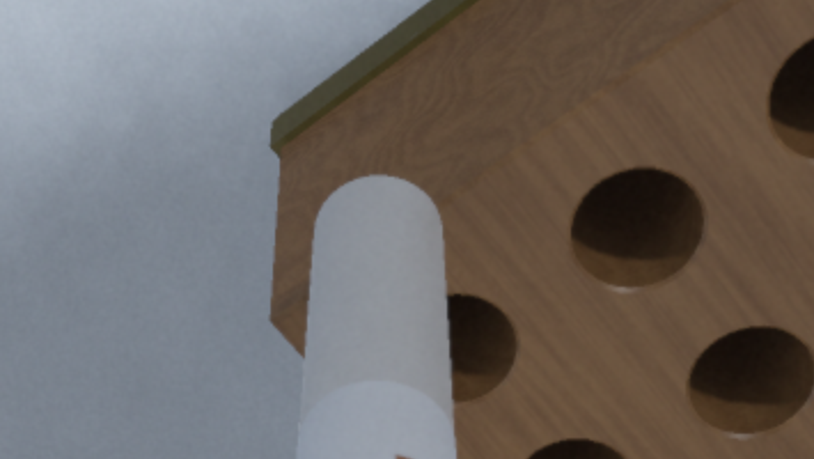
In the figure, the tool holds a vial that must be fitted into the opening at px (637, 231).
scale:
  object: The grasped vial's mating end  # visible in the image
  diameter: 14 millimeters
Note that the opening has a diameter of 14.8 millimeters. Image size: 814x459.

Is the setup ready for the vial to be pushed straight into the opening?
No. Shift the vial 28 mm right and 9 mm to the far side. Then push it straight in.
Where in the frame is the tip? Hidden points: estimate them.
[378, 230]
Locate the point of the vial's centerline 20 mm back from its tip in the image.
[377, 319]
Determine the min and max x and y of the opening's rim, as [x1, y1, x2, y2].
[571, 170, 703, 289]
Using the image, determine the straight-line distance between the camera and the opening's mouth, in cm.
20.7 cm
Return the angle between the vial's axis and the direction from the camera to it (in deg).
26
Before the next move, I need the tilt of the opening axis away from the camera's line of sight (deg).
28
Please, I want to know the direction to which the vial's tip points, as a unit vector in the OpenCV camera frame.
[0.06, -0.58, 0.81]
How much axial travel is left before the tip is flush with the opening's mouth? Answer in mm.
6 mm
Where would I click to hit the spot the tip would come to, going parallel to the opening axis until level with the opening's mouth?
[377, 205]
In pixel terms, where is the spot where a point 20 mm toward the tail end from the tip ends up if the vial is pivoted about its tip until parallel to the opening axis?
[381, 320]
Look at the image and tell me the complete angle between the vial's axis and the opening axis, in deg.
1
